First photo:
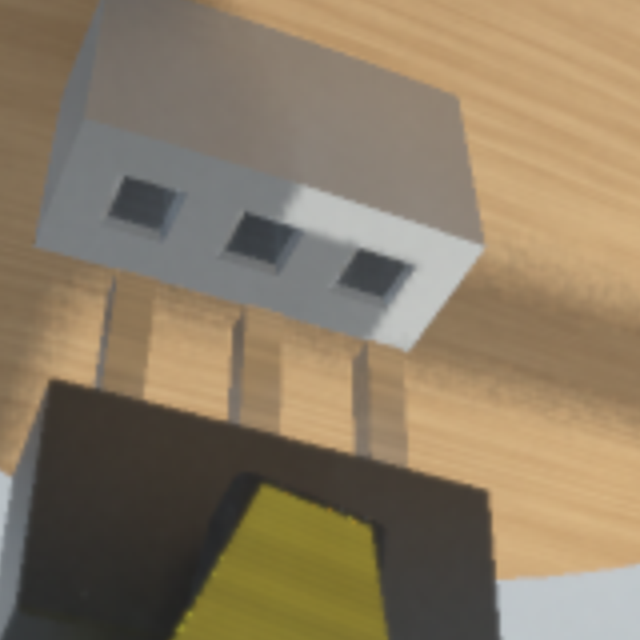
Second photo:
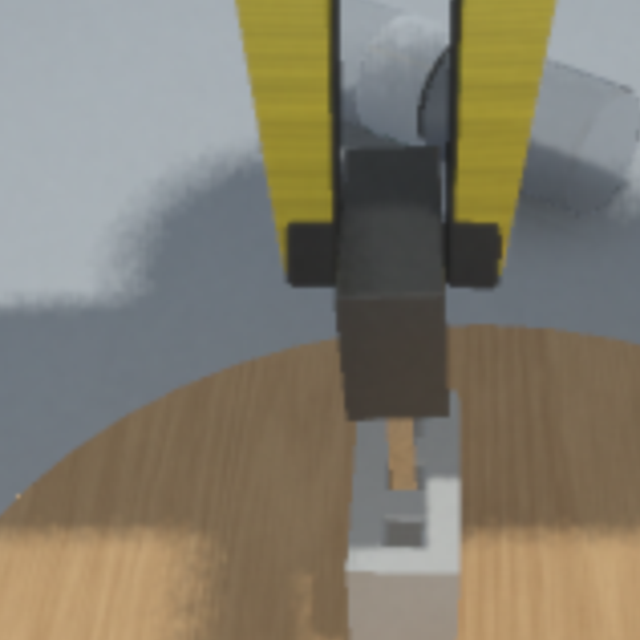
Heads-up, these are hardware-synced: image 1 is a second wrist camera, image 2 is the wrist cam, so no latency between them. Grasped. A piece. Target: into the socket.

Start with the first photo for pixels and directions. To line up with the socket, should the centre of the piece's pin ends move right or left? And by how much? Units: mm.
right, 0.1 mm

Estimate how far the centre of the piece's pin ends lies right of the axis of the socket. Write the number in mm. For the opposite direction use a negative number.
-0.1

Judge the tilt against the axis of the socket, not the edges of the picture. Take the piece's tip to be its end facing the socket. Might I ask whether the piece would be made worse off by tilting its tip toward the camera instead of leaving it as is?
Yes

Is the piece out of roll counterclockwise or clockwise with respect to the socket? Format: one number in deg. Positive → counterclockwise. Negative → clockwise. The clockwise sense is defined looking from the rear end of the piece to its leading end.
1

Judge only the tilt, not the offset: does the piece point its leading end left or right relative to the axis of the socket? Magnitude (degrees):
right, 2°

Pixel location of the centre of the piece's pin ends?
x=258, y=321

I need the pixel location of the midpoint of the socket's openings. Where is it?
x=259, y=243

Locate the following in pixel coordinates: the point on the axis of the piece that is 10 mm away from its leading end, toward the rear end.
x=252, y=453

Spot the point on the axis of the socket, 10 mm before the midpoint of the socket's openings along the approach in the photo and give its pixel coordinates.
x=260, y=357

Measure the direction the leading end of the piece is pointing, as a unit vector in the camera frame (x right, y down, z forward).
[-0.01, -0.85, 0.53]

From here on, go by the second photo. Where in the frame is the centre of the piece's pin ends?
x=404, y=426

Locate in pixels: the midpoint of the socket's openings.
x=406, y=474

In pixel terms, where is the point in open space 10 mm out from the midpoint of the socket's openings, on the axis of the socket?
x=406, y=402

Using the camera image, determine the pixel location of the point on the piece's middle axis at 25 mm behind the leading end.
x=390, y=215

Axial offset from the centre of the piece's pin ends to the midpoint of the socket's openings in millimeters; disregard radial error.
6.8 mm

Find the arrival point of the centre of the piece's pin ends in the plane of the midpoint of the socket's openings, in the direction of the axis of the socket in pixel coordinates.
x=403, y=474

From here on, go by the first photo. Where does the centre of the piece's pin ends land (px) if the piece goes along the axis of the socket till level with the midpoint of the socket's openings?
x=258, y=246
